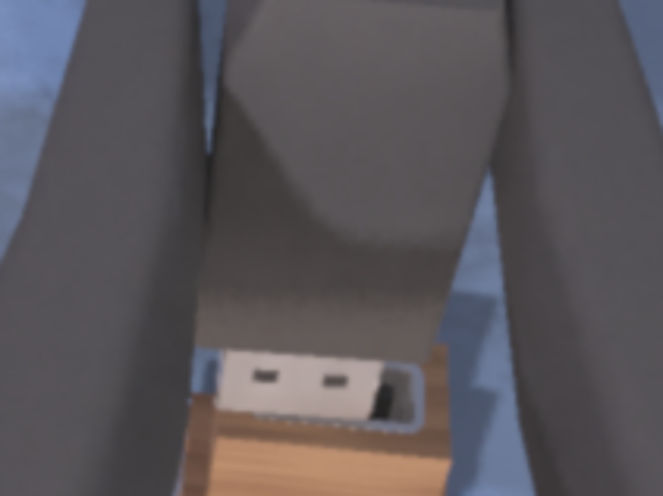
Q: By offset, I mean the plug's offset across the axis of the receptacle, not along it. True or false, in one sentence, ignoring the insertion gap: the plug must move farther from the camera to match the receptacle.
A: True, it must move farther from the camera.
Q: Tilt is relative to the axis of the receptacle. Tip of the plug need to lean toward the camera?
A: Yes
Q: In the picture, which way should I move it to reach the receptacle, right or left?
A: right
